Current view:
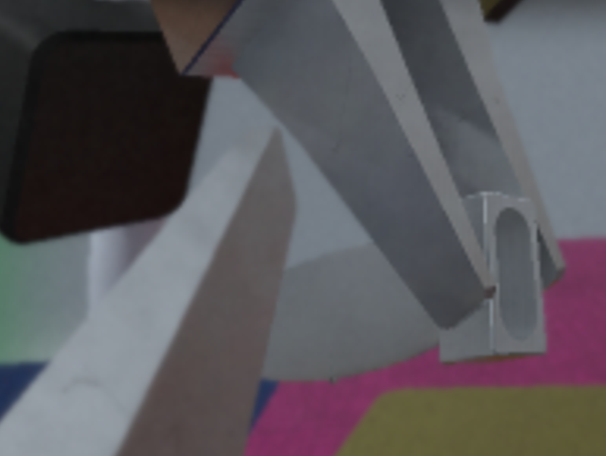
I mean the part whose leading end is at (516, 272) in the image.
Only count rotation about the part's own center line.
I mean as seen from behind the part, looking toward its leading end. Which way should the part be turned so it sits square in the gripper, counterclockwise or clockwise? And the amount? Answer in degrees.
12 deg clockwise

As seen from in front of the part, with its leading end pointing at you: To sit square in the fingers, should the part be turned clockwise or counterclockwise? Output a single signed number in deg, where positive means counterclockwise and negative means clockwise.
+12
